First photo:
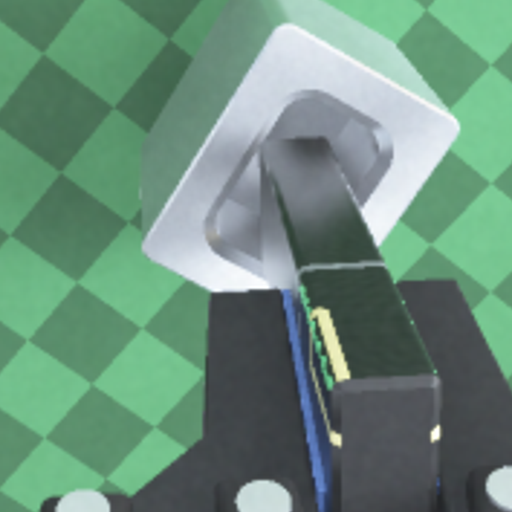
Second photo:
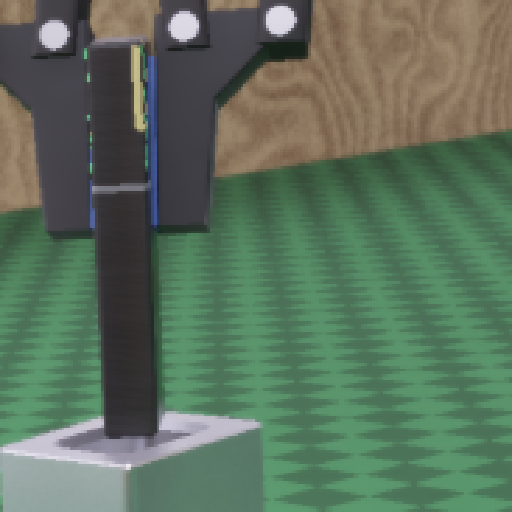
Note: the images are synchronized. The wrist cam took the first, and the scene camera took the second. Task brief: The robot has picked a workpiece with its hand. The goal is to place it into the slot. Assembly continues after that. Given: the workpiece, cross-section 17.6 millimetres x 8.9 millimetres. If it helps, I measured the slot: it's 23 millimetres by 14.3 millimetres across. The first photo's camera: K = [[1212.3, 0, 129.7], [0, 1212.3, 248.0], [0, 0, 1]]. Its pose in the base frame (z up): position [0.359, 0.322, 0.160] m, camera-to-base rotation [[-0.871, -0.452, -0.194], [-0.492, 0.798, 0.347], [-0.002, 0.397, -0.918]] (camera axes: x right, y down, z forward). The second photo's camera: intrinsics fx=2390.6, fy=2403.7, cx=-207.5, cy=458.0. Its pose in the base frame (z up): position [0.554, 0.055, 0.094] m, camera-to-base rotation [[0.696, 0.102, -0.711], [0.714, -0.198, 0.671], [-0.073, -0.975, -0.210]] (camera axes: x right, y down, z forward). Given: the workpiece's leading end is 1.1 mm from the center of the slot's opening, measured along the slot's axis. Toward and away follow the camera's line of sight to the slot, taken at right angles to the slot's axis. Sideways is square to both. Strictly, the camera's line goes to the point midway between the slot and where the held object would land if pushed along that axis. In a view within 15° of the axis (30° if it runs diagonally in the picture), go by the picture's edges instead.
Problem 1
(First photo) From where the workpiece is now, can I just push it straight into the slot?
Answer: Not yet. Turn the workpiece 33° clockwise, as seen from its rear end. Then guide it straight in.
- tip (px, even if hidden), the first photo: (294, 200)
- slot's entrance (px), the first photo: (297, 191)
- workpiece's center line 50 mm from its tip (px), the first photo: (359, 394)
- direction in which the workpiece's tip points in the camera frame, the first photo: [0.00, -0.40, 0.92]
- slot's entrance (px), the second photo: (131, 435)
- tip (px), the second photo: (135, 427)
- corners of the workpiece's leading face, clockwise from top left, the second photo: (116, 417), (161, 416), (154, 437), (108, 438)
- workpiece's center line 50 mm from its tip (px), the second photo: (121, 121)
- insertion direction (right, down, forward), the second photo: [0.07, 0.97, 0.21]
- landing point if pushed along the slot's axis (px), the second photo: (135, 434)
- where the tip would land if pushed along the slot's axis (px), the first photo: (292, 197)
